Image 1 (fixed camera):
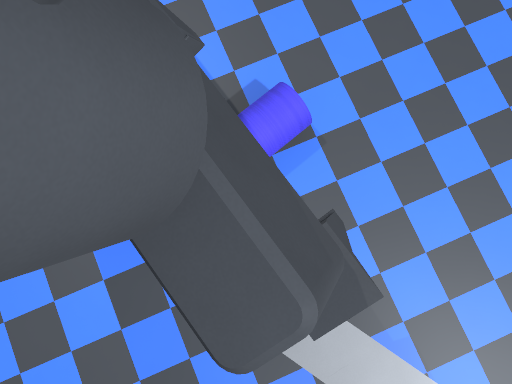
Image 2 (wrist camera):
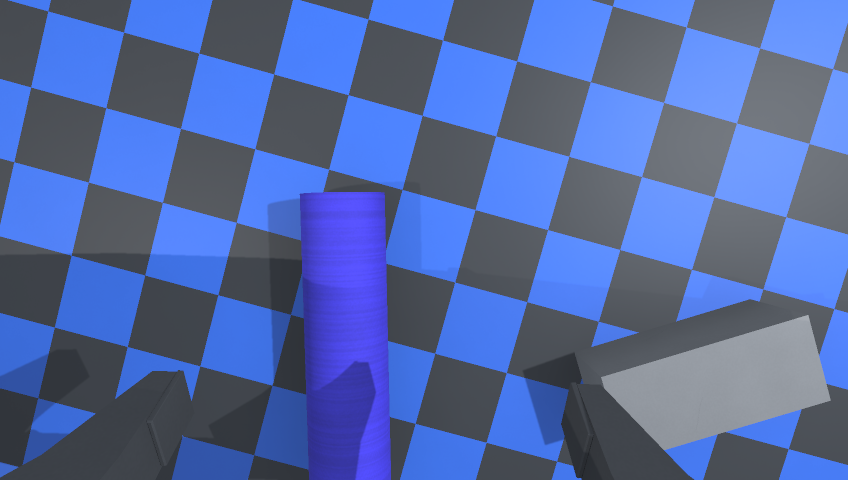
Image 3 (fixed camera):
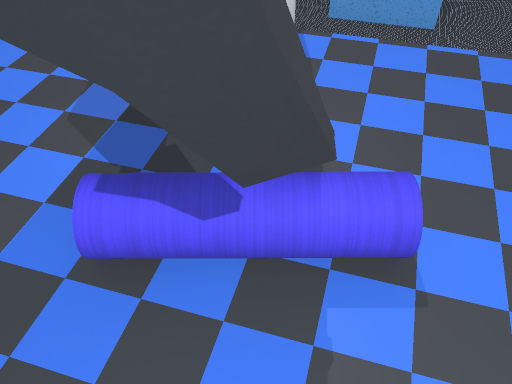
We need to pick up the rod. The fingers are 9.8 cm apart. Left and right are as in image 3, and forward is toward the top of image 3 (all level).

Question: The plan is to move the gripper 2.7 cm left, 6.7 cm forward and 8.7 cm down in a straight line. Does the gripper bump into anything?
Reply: Yes.
